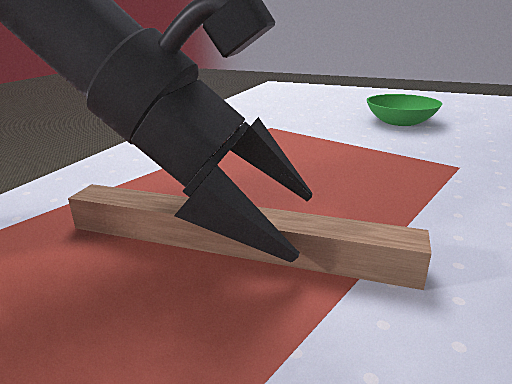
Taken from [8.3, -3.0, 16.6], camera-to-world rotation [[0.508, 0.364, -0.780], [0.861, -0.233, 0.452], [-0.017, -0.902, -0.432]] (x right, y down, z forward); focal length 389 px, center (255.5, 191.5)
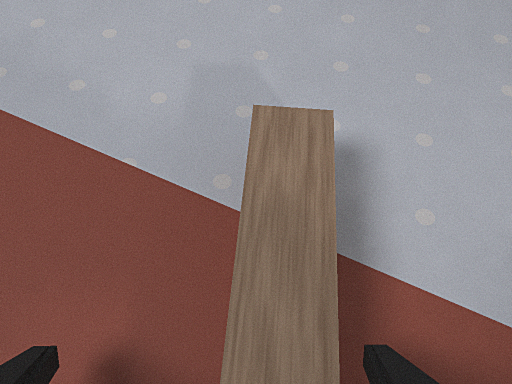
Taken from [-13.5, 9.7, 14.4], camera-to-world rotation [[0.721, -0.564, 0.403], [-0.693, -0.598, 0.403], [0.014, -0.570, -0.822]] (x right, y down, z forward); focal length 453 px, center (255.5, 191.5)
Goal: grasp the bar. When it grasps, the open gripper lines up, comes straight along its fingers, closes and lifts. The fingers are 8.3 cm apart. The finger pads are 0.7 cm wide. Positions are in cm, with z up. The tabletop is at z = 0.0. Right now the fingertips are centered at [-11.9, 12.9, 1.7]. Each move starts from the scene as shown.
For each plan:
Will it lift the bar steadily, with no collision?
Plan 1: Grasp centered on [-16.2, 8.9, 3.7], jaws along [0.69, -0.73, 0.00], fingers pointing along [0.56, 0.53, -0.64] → No.
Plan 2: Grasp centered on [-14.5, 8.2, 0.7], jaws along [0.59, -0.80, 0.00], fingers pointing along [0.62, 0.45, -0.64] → Yes.
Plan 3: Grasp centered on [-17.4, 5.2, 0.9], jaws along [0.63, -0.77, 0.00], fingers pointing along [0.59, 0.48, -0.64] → Yes.
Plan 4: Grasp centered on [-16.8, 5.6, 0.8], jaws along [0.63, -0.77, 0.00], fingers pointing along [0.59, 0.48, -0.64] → Yes.
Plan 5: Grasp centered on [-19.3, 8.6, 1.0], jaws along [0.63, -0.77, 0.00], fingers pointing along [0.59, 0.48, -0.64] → No.
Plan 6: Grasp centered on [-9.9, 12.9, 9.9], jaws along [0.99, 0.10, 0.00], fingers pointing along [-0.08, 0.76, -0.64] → No.
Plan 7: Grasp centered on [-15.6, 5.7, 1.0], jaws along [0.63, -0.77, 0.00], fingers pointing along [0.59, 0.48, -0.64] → Yes.
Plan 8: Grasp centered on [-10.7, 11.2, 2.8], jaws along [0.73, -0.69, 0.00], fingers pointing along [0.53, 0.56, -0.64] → Yes.
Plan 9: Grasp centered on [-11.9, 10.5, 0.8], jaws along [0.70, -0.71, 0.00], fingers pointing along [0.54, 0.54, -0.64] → Yes.
